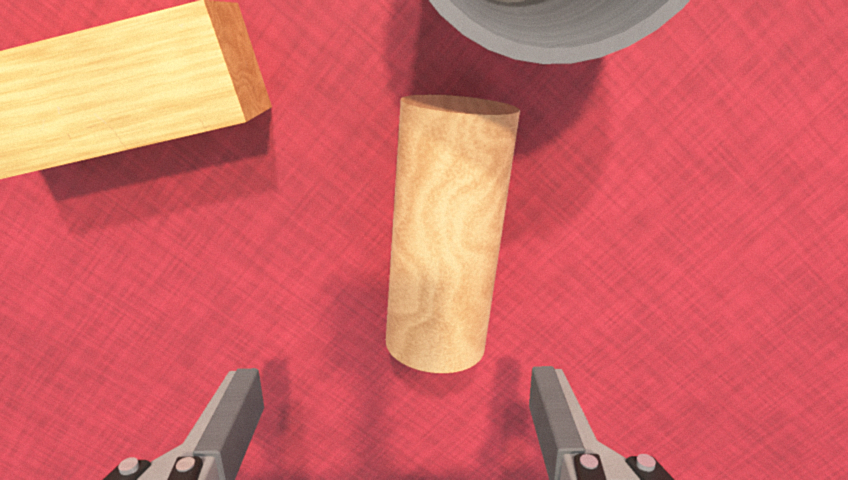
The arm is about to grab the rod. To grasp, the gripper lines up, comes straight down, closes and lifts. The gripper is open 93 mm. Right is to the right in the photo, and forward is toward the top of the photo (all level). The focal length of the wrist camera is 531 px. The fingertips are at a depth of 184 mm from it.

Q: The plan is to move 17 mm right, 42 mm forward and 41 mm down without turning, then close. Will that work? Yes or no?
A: Yes

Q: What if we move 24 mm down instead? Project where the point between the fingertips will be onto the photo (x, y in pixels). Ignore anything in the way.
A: (398, 348)

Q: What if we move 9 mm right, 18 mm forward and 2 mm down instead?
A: (422, 339)

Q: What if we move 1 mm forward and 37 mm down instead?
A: (400, 326)

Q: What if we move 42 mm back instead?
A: (398, 479)

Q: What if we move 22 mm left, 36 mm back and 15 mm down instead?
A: (344, 437)

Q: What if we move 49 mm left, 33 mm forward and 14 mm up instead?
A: (228, 326)

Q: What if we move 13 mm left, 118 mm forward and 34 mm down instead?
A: (354, 20)
